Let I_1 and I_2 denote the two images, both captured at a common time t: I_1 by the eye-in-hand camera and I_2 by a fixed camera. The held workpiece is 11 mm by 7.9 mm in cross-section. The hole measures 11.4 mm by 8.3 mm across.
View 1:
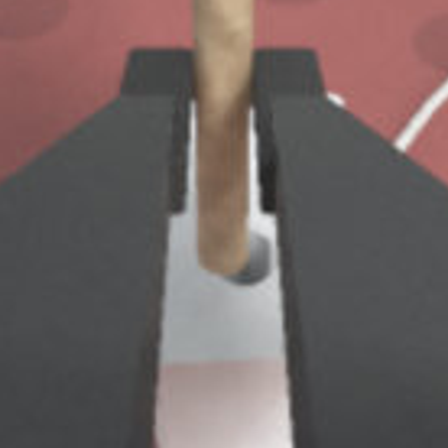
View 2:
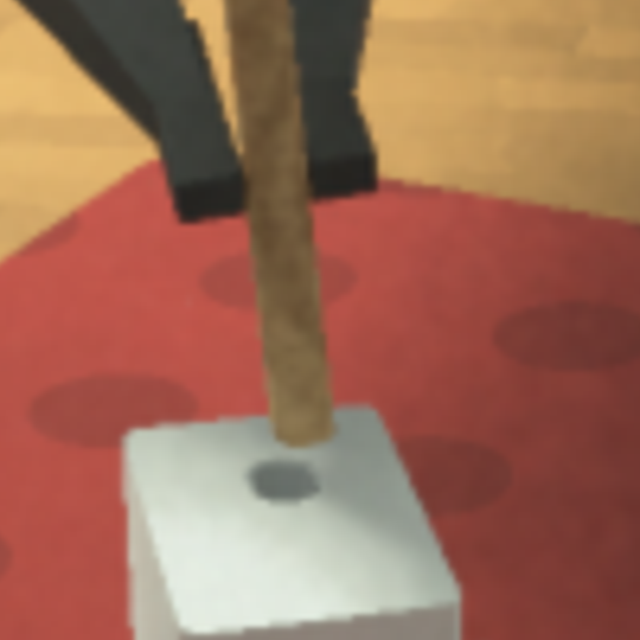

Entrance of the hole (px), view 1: (244, 254)
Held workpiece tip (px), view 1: (222, 246)
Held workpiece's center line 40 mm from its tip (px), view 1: (222, 43)
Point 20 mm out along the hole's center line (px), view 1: (236, 163)
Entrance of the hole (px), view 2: (284, 480)
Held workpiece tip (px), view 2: (302, 427)
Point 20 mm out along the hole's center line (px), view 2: (279, 339)
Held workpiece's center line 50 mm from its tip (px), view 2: (263, 69)
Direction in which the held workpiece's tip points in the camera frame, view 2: [0.10, 0.93, 0.35]
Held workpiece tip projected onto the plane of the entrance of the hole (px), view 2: (304, 466)
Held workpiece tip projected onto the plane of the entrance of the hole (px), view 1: (225, 271)

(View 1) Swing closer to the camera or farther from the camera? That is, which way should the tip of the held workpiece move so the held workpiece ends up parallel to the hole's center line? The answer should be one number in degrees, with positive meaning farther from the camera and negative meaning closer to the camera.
-0.5

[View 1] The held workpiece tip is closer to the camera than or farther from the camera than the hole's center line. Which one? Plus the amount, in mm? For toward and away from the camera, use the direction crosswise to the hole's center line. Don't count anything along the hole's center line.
Closer, 2.9 mm

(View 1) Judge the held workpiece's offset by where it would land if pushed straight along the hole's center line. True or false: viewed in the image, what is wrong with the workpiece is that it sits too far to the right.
False

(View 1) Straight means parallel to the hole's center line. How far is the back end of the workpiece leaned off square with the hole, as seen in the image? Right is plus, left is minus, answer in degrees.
4.0°

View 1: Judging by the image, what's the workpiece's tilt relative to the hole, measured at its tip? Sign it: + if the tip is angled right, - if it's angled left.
-4.0°
